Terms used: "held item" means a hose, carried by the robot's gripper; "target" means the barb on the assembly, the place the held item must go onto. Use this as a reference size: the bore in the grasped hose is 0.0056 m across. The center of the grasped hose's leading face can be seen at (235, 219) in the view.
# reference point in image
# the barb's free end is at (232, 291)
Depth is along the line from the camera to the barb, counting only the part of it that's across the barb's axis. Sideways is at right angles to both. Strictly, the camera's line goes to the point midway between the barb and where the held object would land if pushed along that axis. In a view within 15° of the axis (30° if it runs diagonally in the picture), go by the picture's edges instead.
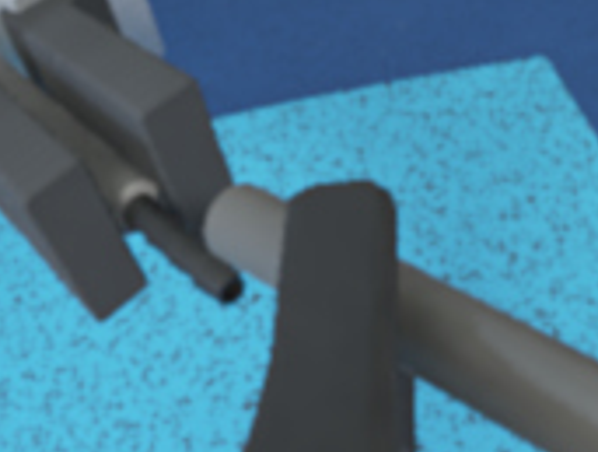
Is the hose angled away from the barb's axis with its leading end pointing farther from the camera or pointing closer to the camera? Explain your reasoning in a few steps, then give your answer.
If it were straight, the hose would be seen about 47° from end-on
It's seen about 45° from end-on
Its rear end leans 47 - 45 = 2° closer to the camera, so its leading end points farther from the camera
Answer: farther
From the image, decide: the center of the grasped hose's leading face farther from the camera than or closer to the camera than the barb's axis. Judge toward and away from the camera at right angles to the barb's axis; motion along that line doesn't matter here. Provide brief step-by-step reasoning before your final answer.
Leading end at (235, 219), barb at (232, 291)
Gap along the axis ≈ 0.6 mm
Pushed straight on, it lands at (232, 217)
Its miss has a component of 46.5 px closer to the camera
Scale that way ≈ 5.99 px/mm
Offset = 46.5 / 5.99 = 7.8 mm
Answer: closer
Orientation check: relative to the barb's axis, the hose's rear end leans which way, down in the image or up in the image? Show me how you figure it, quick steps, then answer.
Leading end at (235, 219)
30 mm back along its center line: (458, 344)
If it were straight, that would be at (444, 378)
The difference has a component of 34.2 px up in the image
At about 11.77 px/mm, that's 34.2 / 11.77 = 2.9 mm
Its rear end leans asin(2.9 / 30) = 6° that way, so its leading end points down in the image
Answer: up
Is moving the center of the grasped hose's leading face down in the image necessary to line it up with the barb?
yes
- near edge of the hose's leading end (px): (213, 200)
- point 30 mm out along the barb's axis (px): (423, 450)
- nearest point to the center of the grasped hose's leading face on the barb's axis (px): (235, 294)
